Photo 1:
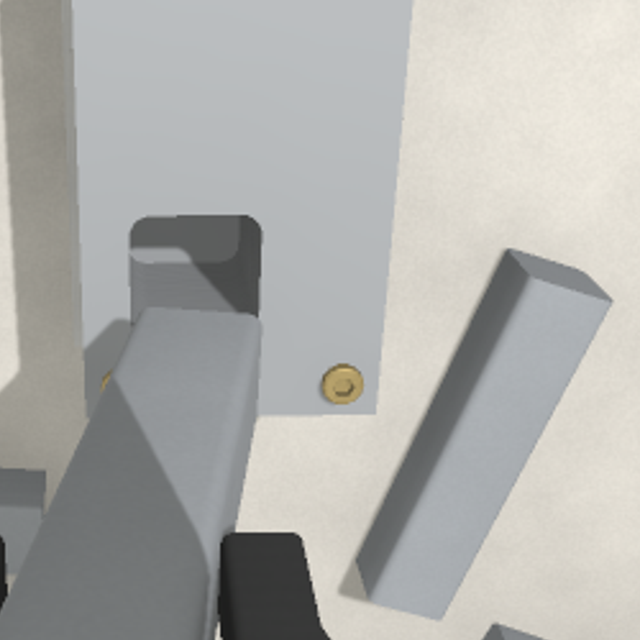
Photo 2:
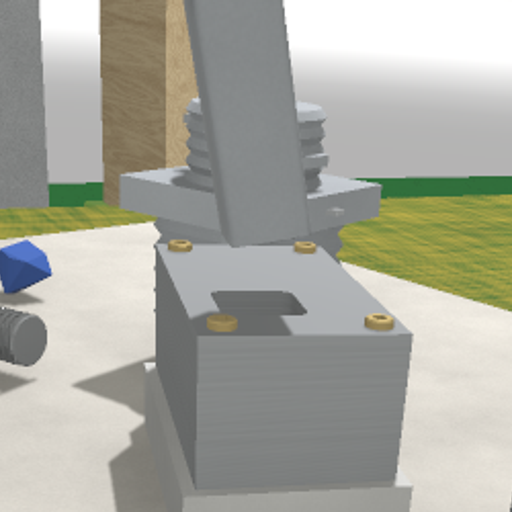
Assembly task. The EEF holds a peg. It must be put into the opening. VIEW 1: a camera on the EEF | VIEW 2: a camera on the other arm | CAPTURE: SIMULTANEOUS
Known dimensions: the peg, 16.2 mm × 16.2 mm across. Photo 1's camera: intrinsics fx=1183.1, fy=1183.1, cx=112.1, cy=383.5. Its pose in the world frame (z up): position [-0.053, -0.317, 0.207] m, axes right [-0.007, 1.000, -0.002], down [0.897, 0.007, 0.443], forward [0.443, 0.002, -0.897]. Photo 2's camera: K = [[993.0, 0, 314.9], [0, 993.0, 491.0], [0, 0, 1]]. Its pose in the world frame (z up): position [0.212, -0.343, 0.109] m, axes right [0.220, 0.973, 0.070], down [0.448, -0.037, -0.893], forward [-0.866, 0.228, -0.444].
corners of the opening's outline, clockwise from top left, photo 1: (128, 216), (262, 214), (258, 336), (130, 338)
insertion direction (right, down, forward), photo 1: [0.00, -0.44, 0.90]
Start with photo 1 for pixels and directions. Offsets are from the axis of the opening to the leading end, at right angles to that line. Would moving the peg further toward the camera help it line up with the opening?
Yes
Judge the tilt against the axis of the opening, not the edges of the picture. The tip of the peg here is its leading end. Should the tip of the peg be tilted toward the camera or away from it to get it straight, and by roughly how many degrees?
Toward the camera, 2.8°
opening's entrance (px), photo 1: (195, 278)
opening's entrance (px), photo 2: (258, 302)
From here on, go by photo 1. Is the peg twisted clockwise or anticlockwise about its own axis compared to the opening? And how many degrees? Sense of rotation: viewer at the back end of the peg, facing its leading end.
clockwise, 1.1°
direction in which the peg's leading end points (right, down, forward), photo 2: [0.12, 0.88, 0.47]
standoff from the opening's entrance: 16.2 mm
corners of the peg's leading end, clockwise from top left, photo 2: (219, 231), (295, 218), (313, 234), (231, 248)
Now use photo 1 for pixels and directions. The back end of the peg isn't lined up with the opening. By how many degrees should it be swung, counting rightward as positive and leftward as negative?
+10.6°
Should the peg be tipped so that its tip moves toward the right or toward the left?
Its tip should move toward the left.
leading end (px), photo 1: (197, 367)
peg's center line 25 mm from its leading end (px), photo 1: (169, 458)
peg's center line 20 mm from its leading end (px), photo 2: (250, 128)
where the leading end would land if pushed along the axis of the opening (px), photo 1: (190, 319)
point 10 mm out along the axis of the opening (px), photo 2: (260, 256)
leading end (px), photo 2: (265, 232)
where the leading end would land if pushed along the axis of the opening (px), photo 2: (261, 311)
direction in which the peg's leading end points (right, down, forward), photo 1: [0.19, -0.42, 0.89]
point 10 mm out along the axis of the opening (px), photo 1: (199, 305)
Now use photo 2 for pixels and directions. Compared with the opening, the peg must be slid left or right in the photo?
Left
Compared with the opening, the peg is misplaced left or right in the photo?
Right
